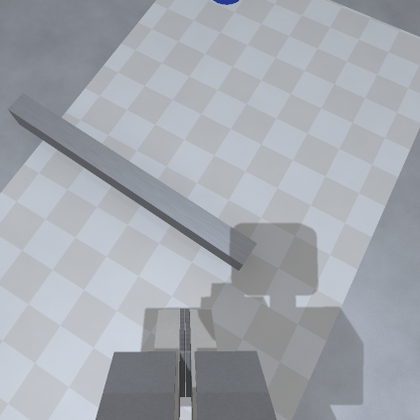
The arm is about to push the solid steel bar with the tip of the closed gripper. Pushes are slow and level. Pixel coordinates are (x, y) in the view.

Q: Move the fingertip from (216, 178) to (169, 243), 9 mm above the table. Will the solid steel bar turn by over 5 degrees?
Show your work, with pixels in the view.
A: In the view, it goes mostly down.
The center of mass is at (125, 177).
The push's line passes right of the center of mass.
Pushing down, right of the center of mass, turns it clockwise.
Answer: Yes.
